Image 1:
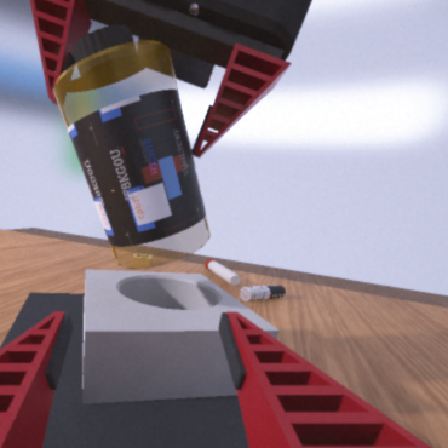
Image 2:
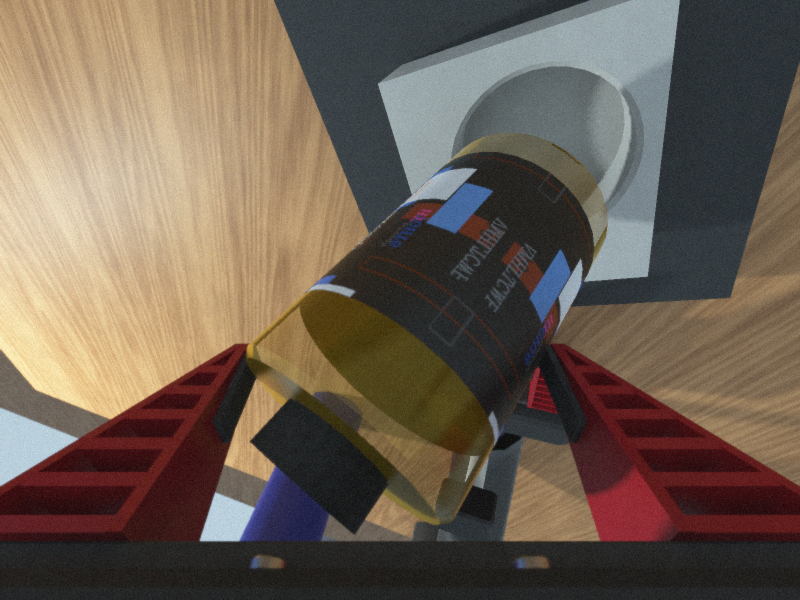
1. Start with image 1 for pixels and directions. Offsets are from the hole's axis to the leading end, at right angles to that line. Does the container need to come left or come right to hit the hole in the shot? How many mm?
Right, 7 mm
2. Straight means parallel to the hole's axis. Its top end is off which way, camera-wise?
Toward the camera.
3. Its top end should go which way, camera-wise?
Away from the camera.
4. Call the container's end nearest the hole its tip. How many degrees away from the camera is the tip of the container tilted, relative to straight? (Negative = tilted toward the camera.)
9°
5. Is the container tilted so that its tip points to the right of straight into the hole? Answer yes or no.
yes
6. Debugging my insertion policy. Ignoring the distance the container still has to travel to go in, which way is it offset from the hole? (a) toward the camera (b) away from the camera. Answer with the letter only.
a
